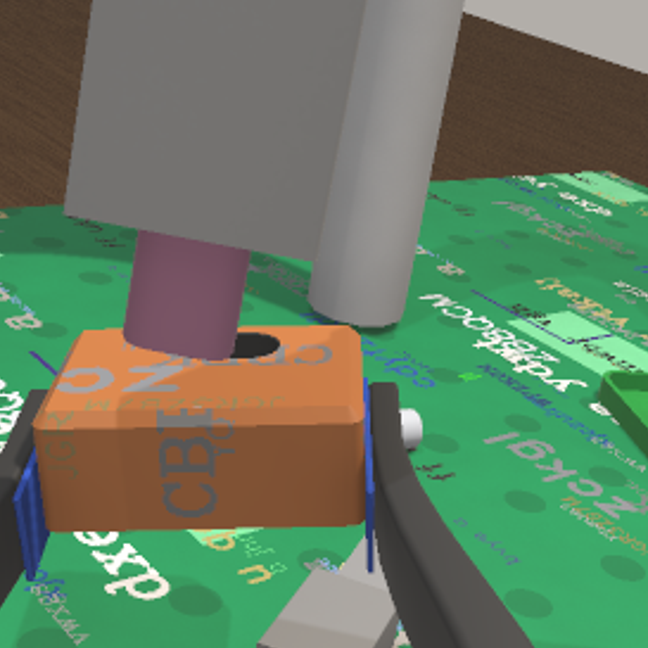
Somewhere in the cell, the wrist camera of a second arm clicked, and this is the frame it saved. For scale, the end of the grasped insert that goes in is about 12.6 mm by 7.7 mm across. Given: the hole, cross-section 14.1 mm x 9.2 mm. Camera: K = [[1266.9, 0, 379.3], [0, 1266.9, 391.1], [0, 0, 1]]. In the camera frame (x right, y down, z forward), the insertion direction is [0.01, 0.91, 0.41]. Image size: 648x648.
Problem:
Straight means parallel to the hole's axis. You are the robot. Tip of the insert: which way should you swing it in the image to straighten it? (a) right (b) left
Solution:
a
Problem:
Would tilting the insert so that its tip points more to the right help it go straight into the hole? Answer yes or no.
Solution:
yes
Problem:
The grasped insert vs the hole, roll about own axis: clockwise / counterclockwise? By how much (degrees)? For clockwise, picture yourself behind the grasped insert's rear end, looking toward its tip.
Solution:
1° counterclockwise
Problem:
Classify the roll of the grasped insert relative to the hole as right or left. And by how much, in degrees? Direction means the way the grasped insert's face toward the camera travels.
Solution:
1° right
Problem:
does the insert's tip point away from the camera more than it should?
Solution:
no
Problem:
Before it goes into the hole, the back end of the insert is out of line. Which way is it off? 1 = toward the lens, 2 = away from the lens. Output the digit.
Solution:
2
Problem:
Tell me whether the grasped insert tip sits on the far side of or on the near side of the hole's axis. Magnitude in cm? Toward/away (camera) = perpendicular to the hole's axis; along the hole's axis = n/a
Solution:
2.98 cm to the near side
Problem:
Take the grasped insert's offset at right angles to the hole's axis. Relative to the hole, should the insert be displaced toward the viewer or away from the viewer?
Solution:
Away from the viewer
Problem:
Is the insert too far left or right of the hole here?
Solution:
left
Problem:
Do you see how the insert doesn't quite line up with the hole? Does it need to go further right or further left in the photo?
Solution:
It needs to go further right.
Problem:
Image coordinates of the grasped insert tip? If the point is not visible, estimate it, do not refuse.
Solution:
(177, 346)
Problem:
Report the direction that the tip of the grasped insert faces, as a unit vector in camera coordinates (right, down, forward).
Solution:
[-0.20, 0.94, 0.26]
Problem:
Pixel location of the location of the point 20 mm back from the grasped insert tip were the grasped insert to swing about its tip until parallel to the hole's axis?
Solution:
(164, 173)
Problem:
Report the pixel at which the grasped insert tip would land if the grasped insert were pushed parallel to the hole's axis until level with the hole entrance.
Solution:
(185, 443)
